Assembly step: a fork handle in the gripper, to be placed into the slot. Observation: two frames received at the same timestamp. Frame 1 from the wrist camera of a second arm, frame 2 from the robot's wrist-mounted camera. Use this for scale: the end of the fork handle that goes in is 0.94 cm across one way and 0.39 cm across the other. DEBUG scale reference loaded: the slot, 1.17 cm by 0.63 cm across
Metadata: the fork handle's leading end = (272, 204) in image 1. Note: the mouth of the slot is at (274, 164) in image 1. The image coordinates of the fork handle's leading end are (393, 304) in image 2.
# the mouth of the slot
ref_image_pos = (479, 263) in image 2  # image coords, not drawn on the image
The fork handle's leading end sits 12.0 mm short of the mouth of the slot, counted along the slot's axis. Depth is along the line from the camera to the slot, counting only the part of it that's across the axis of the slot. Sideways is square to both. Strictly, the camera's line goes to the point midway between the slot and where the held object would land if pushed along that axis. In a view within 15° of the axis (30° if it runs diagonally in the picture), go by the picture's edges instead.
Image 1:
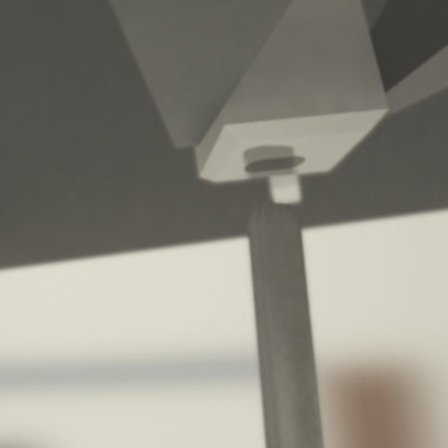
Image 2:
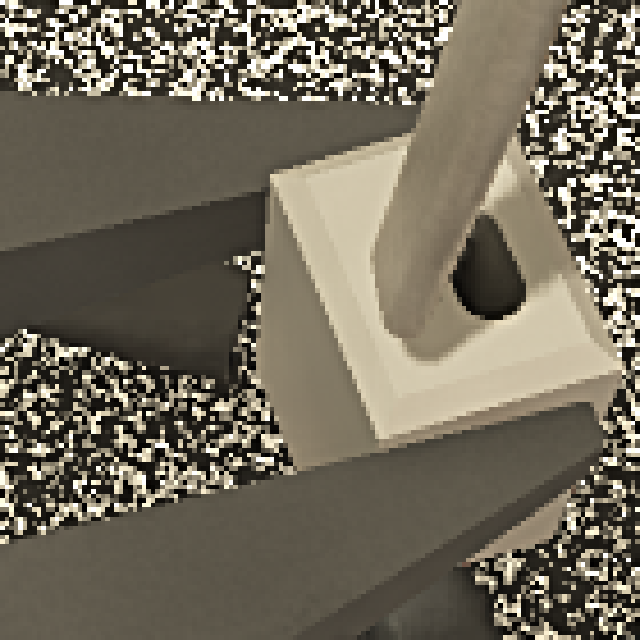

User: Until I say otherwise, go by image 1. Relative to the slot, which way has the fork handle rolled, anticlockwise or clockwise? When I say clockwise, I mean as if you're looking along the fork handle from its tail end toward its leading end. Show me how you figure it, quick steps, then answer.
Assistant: Across its leading end, its midline runs from (257, 203) to (287, 205)
Matched to the slot, that would run from (255, 204) to (288, 204)
So it's rolled about 10° clockwise
Answer: clockwise
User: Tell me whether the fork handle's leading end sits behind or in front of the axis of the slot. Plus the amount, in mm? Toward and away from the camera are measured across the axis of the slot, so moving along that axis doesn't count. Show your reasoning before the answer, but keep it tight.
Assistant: Image 1: leading end at (272, 204), slot at (274, 164)
Image 2: leading end at (393, 304), slot at (479, 263)
Let g be the gap along the axis, d the offset away from image 1's camera, and s the offset to the right in image 1
s ≈ -1.7 mm
In image 1 it looks 6.6 mm out along the axis: 0.94 g + 0.35 d = 6.6
In image 2 it looks -5.3 mm out along the axis: 0.44 g + 0.74 d + 0.51 s = -5.3
Solving: g = 11.9 mm, d = -13.1 mm
Answer: in front, 13.1 mm
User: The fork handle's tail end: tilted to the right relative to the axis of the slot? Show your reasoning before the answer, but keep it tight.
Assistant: Leading end at (272, 204)
30 mm back along its center line: (288, 382)
If it were straight, that would be at (306, 381)
The difference has a component of 17.8 px to the left
At about 6.66 px/mm, that's 17.8 / 6.66 = 2.7 mm
Its tail end leans asin(2.7 / 30) = 5° that way, so its leading end points to the right
Answer: no
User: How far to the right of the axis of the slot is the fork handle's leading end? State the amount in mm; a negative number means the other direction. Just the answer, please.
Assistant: -1.7
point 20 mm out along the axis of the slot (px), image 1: (294, 262)
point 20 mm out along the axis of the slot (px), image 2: (505, 162)
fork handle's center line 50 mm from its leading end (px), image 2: (494, 49)
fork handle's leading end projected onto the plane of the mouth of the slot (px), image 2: (382, 359)
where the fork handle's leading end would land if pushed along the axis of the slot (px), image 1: (259, 140)
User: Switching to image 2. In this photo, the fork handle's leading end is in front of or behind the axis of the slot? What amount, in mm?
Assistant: in front, 11.6 mm
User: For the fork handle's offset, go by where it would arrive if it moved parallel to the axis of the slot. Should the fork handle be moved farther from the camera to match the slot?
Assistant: Yes
